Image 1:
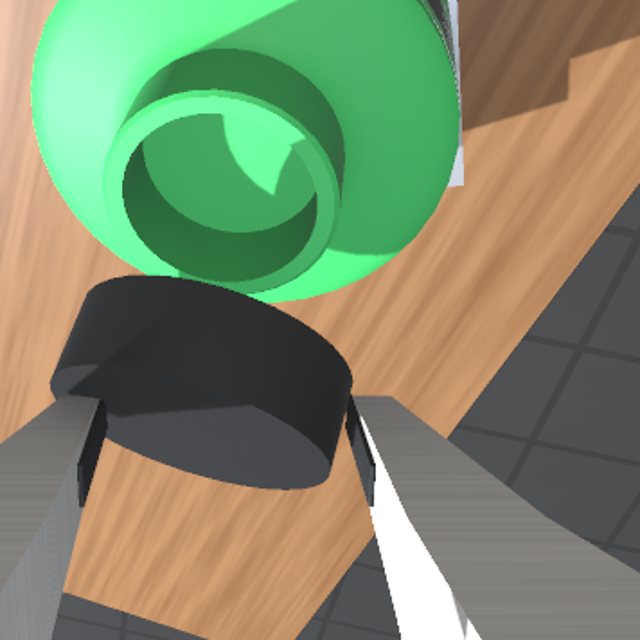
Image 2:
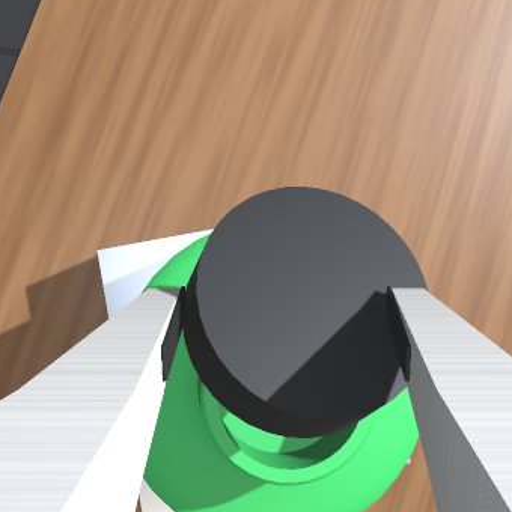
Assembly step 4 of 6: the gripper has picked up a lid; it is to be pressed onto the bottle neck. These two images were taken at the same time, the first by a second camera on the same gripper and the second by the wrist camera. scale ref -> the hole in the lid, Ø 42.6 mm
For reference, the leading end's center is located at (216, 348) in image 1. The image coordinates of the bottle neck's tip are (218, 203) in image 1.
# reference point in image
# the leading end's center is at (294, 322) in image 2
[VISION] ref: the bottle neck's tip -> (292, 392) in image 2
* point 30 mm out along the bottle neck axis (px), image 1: (185, 313)
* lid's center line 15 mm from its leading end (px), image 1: (188, 430)
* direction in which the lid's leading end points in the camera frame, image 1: [0.29, -0.85, 0.44]
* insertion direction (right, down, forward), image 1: [0.15, -0.61, 0.78]
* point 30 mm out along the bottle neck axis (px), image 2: (317, 417)
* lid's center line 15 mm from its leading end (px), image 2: (318, 294)
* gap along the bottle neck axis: 18 mm
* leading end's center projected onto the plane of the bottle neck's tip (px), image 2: (281, 316)
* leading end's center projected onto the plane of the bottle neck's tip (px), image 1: (232, 283)
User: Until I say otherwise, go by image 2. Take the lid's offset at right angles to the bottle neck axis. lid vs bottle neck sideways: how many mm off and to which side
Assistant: 2 mm, left
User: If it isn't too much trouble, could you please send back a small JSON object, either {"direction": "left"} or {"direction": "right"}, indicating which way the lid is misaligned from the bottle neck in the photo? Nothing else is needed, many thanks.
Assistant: {"direction": "left"}
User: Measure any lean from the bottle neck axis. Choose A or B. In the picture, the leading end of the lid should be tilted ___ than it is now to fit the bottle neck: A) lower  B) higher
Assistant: B
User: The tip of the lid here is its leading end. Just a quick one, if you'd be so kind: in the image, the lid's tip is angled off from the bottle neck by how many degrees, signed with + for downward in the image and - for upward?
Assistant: +23°
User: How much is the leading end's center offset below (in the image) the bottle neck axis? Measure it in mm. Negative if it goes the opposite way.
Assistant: -17
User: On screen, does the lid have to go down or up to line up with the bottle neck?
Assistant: Down
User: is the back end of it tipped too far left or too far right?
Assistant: right
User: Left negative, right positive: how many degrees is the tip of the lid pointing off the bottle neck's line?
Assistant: -9°
